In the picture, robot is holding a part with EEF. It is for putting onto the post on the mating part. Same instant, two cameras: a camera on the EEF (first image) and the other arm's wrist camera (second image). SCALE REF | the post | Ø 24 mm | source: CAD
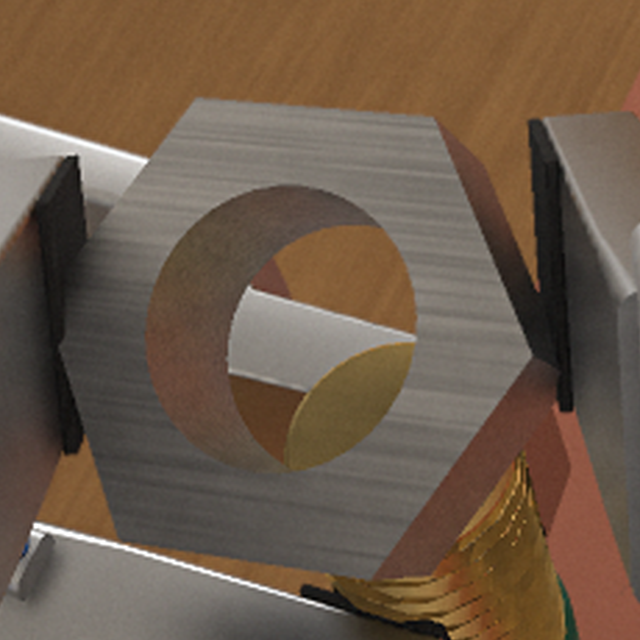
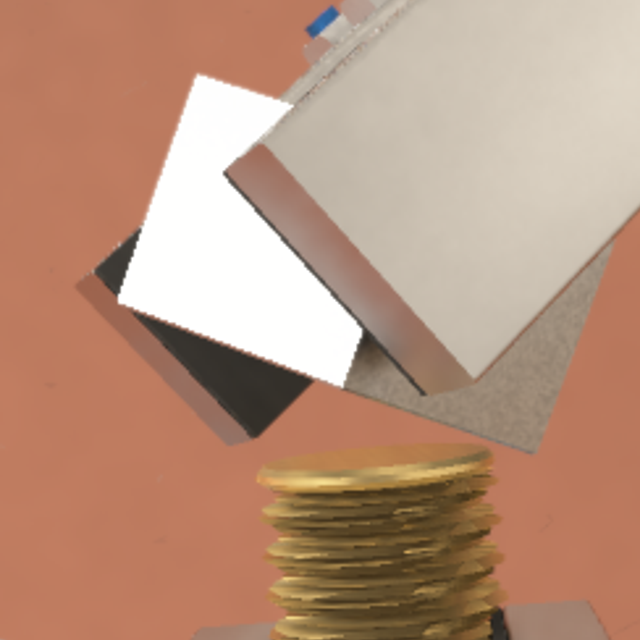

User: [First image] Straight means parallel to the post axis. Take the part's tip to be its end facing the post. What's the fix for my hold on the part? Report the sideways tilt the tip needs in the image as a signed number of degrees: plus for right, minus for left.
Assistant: -13°
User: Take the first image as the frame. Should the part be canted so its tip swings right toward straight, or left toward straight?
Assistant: Left
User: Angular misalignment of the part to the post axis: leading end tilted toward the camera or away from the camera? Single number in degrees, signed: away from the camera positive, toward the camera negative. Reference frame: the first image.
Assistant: 21
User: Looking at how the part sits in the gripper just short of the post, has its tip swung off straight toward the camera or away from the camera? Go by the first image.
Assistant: Its tip has swung 21° away from the camera.
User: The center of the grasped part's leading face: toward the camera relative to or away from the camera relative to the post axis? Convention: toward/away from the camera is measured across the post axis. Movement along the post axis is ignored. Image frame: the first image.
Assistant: away
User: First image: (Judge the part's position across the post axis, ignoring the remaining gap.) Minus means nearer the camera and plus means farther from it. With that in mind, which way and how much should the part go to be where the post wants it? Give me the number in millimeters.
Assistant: -6.4 mm
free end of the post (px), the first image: (398, 441)
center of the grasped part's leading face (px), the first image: (347, 350)
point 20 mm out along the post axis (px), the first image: (360, 334)
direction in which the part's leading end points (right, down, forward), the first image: [0.23, 0.29, 0.93]
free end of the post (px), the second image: (375, 456)
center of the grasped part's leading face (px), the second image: (323, 376)
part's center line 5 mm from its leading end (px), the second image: (342, 325)
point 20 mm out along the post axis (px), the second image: (358, 248)
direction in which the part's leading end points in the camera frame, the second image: [-0.34, 0.94, 0.05]
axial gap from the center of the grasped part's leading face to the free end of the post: 8.4 mm
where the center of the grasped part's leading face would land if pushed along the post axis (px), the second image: (331, 465)
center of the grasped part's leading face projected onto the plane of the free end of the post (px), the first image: (363, 393)
